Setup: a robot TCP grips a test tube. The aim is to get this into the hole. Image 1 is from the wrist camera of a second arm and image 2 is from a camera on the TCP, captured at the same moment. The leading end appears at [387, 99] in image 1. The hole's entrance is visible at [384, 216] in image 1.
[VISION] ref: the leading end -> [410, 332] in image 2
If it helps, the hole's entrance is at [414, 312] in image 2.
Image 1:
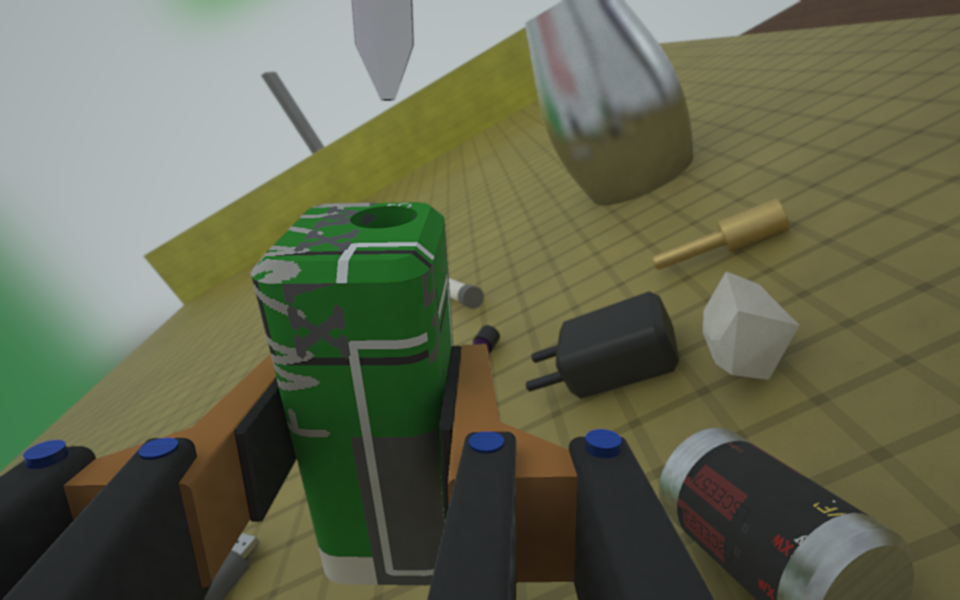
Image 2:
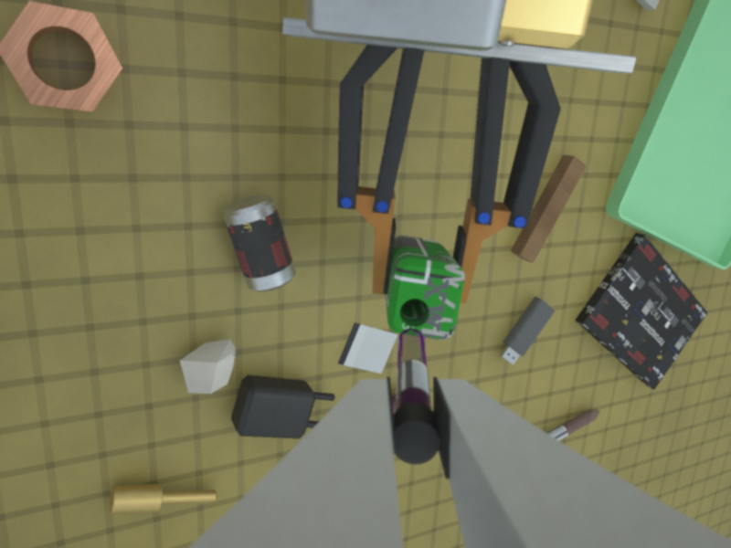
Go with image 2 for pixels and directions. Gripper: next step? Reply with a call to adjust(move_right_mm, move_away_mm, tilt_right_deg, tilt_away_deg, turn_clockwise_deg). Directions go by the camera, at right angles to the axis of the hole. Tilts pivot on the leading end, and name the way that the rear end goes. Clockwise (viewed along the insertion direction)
adjust(3.2, -1.5, 3, 0, 0)
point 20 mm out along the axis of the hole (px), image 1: [369, 97]
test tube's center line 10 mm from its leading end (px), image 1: [384, 32]
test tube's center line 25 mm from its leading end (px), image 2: [411, 357]
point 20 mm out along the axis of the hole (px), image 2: [418, 327]
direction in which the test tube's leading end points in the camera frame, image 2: [0.07, -0.22, 0.97]
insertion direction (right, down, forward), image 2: [0.02, -0.20, 0.98]
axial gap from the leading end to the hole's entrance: 19.2 mm
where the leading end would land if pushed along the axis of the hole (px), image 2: [407, 318]
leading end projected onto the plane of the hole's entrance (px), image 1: [399, 211]
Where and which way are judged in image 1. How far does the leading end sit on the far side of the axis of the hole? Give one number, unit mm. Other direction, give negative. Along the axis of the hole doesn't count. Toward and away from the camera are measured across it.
2.0
